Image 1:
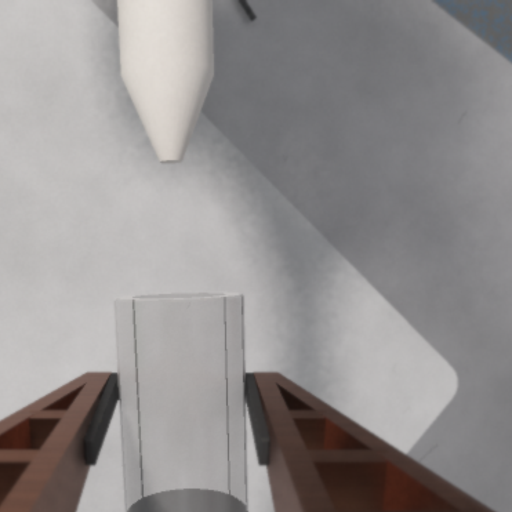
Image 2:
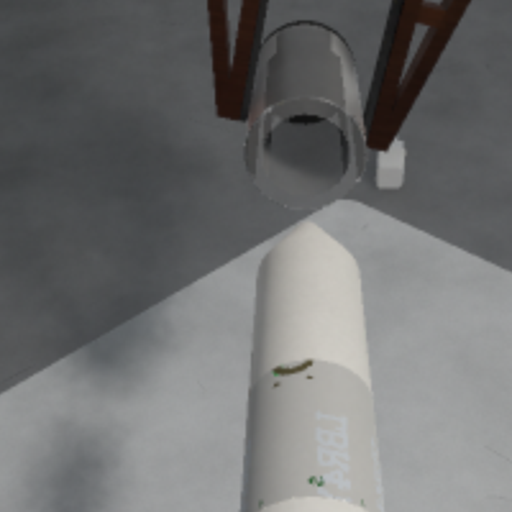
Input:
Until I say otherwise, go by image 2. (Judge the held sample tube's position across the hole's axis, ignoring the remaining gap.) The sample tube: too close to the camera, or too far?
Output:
Too far
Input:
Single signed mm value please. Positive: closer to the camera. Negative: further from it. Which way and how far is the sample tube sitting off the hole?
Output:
-2.5
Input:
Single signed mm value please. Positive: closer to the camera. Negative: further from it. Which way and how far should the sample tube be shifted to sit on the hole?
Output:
2.5
